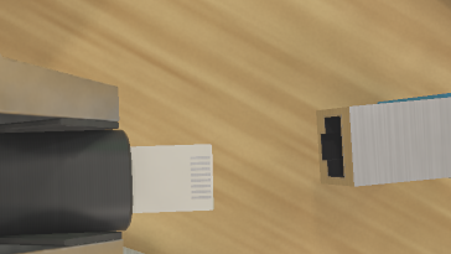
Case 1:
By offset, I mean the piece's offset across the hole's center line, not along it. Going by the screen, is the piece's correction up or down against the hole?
The correction is up on the screen.
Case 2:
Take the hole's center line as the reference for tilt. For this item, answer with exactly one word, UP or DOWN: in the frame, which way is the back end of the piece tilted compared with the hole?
UP
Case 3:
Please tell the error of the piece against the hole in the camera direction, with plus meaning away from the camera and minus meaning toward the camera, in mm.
-13 mm
